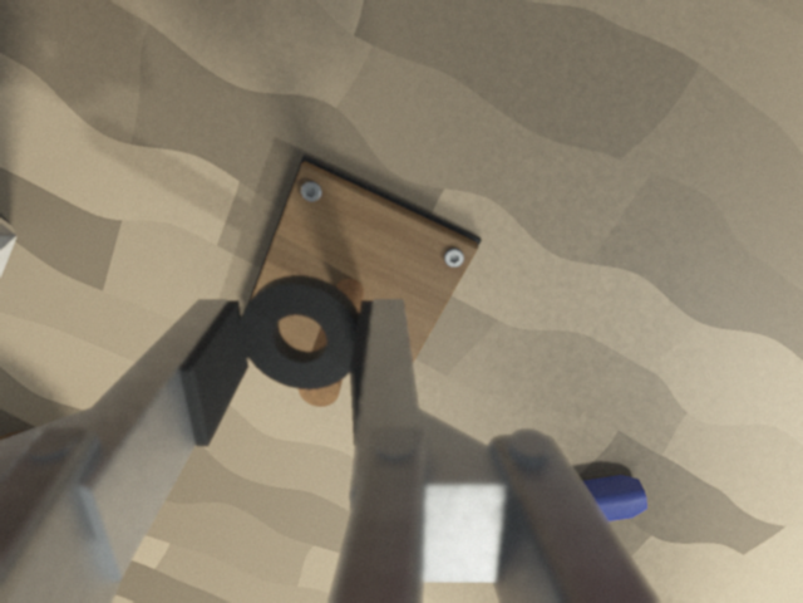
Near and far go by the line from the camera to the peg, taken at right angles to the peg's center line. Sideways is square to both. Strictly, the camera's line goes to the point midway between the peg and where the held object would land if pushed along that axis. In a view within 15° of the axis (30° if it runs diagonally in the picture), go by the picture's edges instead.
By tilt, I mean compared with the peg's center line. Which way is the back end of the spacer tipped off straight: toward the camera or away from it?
The back end is tipped away from the camera.

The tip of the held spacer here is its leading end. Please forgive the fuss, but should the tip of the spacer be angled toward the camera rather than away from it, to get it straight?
No

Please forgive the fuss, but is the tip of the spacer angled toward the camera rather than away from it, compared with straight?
Yes

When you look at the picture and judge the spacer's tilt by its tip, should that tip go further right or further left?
The tip should go further left.

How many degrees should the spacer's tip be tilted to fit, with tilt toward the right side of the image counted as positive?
-2°

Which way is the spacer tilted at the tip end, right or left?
Right

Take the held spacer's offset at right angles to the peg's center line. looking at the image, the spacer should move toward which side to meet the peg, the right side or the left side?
the right side

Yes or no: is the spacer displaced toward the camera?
Yes
